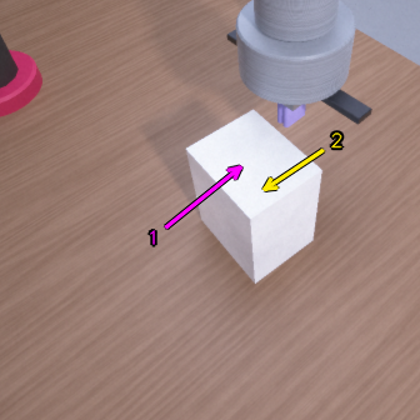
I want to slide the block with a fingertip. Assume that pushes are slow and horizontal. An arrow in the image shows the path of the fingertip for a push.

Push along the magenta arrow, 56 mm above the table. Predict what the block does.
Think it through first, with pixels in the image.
The push goes from (166, 226) to (239, 167).
In the image, it goes mostly right.
The center of mass is at (254, 198). Projected to the push's height, it's at (253, 190).
The push's line passes above the center of mass.
Pushing right, above the center of mass, turns it clockwise.
Answer: It slides, and turns clockwise by about 25° (seen from above).
